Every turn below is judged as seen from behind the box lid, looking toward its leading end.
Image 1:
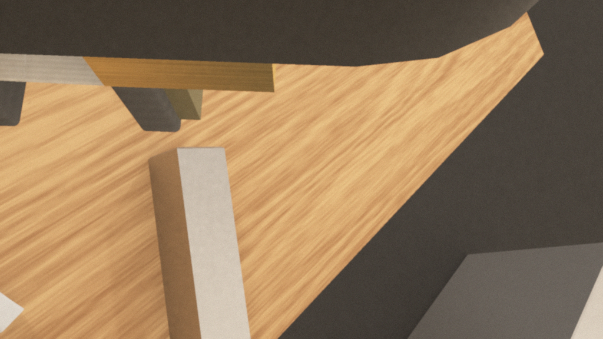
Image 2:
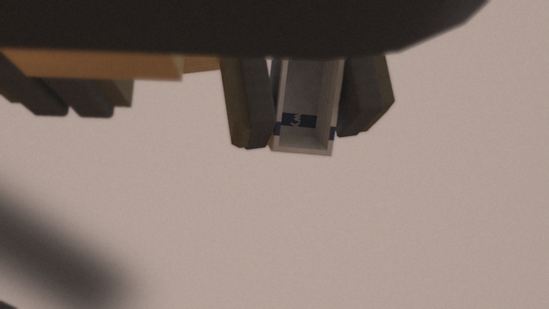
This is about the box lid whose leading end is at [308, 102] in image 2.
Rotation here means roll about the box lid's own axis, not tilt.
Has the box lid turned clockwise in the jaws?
no
